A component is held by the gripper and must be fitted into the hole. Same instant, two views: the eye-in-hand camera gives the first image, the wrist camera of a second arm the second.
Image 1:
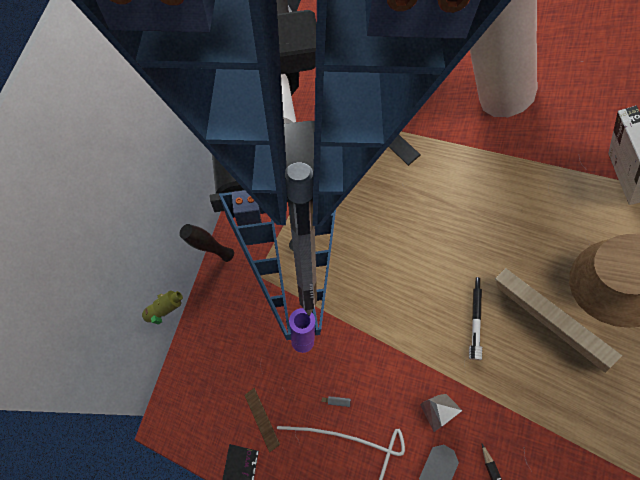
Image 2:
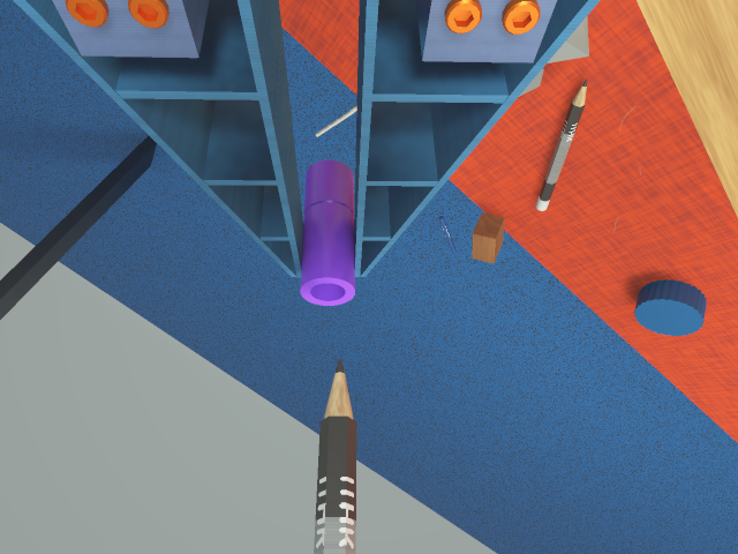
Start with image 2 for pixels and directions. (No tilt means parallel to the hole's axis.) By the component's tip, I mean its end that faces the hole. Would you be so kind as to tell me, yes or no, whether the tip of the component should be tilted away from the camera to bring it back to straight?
No
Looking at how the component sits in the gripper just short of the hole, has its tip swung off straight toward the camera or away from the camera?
Its tip has swung 3° away from the camera.
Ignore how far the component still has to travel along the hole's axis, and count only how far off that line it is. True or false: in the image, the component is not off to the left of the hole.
True
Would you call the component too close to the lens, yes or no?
No
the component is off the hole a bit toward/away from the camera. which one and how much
away, 4 mm
